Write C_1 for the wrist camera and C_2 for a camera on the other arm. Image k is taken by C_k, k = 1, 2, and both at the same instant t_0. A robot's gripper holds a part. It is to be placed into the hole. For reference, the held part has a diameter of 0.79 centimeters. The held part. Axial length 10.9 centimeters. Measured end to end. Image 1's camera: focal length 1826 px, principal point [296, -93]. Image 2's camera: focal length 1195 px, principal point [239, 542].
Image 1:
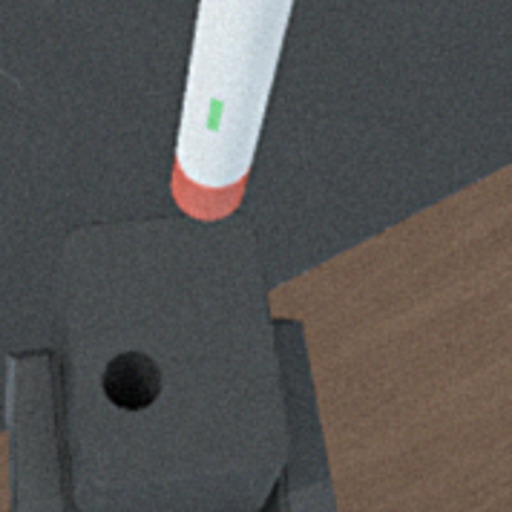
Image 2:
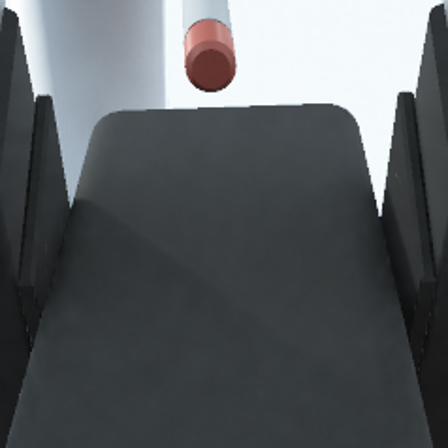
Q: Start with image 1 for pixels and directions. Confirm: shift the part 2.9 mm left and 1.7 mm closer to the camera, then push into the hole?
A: Not yet. Tilt the part's tail end 4° farther from the camera, pivoting on its leading end. Then make that move, and push it straight in.
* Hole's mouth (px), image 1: [132, 380]
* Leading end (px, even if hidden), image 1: [207, 188]
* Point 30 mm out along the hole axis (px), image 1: [152, 300]
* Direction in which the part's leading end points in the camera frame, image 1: [-0.12, 0.49, 0.86]
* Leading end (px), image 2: [211, 69]
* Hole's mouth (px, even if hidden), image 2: [171, 234]
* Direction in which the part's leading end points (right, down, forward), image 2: [0.05, 0.66, -0.75]
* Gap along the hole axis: 60.9 mm
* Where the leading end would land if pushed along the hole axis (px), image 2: [201, 237]
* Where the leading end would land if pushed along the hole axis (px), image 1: [155, 374]
